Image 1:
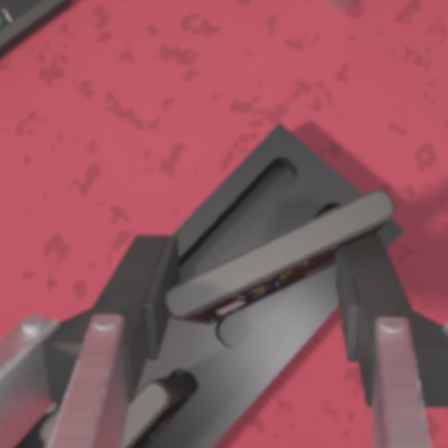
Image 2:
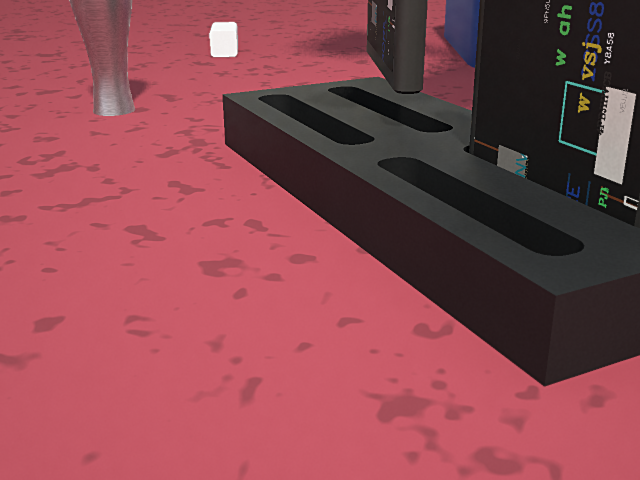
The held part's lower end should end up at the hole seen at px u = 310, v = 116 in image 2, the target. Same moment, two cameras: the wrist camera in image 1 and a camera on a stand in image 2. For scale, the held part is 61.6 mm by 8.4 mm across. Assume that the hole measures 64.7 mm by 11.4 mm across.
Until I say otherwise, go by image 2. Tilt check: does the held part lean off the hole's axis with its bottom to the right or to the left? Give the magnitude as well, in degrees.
0 degrees
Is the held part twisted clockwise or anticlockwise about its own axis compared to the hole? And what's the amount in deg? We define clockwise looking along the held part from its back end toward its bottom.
Clockwise, 22 degrees
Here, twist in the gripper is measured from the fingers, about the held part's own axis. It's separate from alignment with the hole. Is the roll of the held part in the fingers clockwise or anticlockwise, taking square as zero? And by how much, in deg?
Anticlockwise, 26 degrees
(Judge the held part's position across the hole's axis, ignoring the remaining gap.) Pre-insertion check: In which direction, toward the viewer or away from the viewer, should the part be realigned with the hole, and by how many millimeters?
Toward the viewer, 10.9 mm
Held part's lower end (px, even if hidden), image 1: [282, 276]
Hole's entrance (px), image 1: [231, 225]
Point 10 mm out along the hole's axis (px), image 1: [229, 219]
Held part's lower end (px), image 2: [391, 71]
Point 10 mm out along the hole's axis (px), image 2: [310, 83]
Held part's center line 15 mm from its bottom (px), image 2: [393, 20]
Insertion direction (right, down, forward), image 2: [0.01, 0.92, 0.40]
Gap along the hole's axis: 0.0115 m
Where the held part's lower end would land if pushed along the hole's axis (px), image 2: [390, 107]
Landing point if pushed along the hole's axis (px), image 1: [282, 279]
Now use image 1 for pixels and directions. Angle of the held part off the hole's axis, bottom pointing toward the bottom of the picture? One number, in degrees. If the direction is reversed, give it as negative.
-1
